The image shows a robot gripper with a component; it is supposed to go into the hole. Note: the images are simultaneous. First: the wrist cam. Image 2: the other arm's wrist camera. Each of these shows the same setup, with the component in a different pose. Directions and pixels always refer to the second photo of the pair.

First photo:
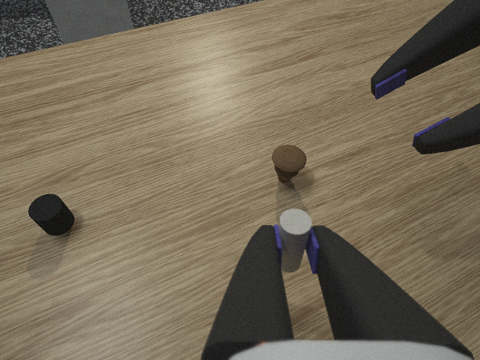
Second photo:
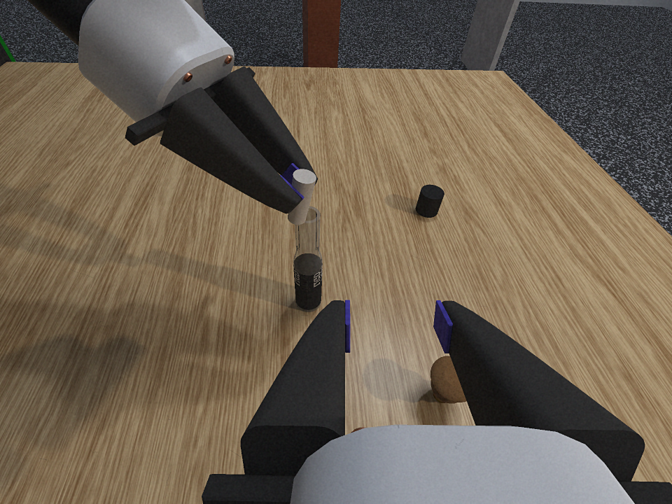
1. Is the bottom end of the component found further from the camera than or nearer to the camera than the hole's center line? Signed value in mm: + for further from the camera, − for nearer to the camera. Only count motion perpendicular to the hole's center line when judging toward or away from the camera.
-9.2
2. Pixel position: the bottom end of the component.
(296, 218)
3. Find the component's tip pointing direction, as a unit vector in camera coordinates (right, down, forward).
[-0.22, 0.65, 0.73]

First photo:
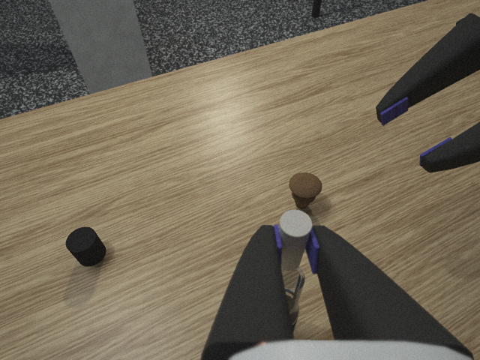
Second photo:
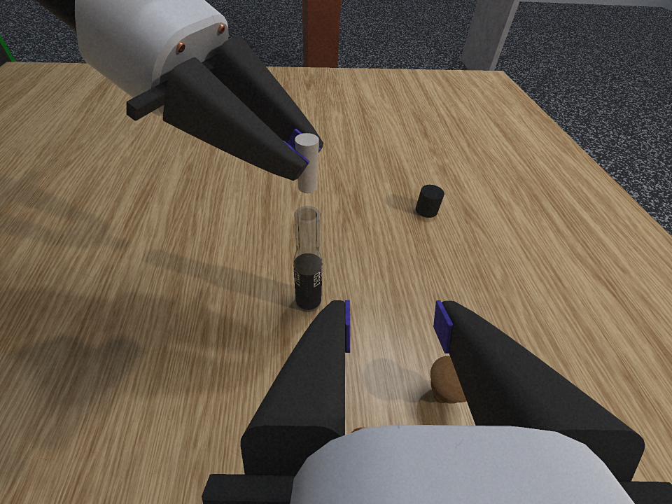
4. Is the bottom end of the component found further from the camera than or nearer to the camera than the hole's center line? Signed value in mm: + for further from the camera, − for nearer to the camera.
2.3
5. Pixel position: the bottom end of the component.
(307, 187)
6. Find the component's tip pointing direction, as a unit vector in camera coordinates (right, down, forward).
[-0.05, 0.66, 0.75]

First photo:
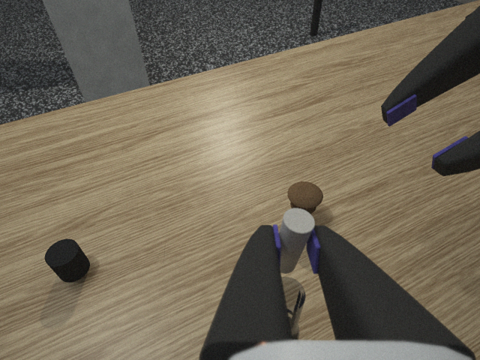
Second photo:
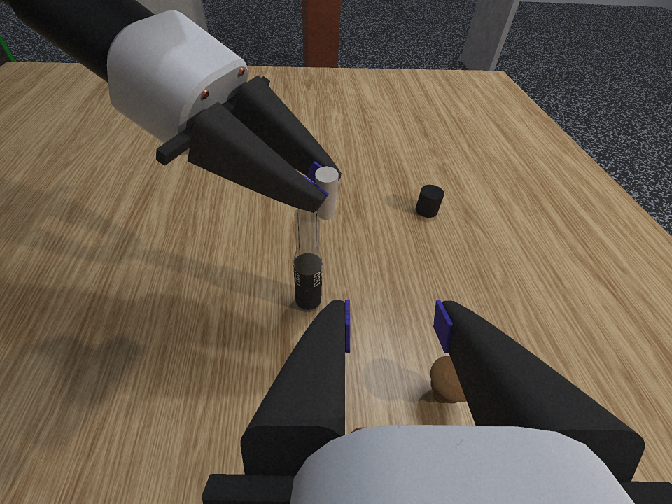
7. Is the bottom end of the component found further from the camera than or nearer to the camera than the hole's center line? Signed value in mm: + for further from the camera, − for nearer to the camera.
-4.7
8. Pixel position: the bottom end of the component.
(326, 213)
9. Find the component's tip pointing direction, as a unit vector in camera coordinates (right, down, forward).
[-0.04, 0.57, 0.82]

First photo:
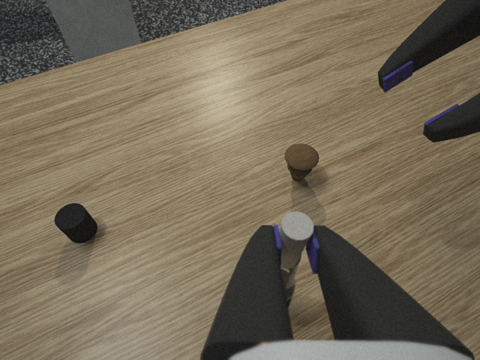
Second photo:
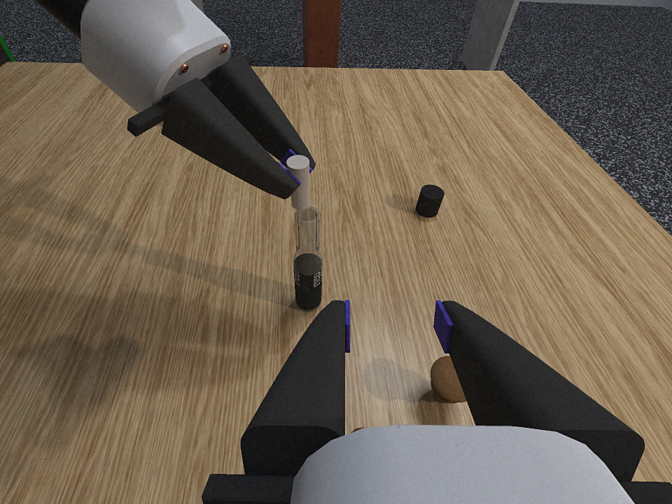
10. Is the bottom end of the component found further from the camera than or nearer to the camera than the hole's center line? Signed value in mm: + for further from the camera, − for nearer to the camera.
3.2
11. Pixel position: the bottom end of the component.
(300, 203)
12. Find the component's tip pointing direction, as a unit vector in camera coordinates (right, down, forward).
[-0.04, 0.62, 0.78]

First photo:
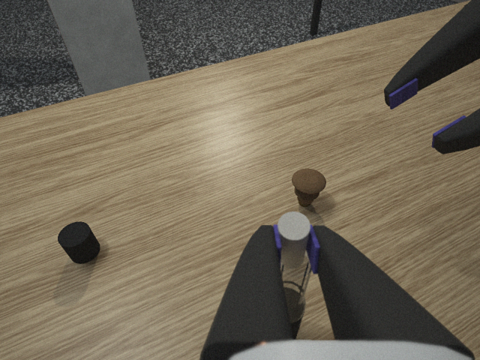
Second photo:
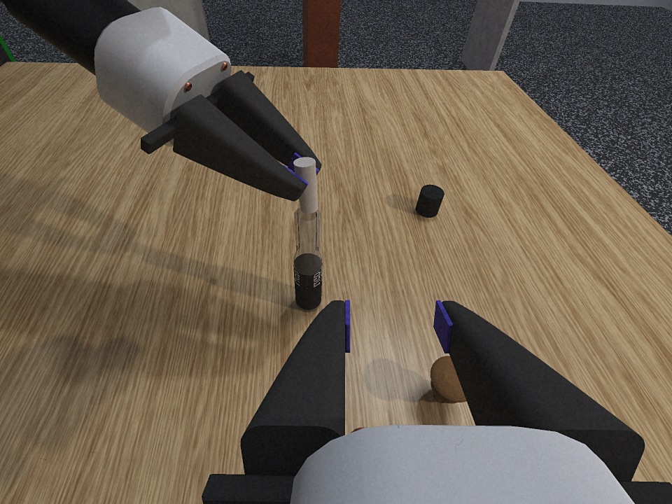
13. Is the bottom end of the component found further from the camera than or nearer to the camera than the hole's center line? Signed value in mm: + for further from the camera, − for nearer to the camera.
2.0
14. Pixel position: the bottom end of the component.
(309, 208)
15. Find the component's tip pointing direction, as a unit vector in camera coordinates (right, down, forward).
[0.04, 0.76, 0.65]
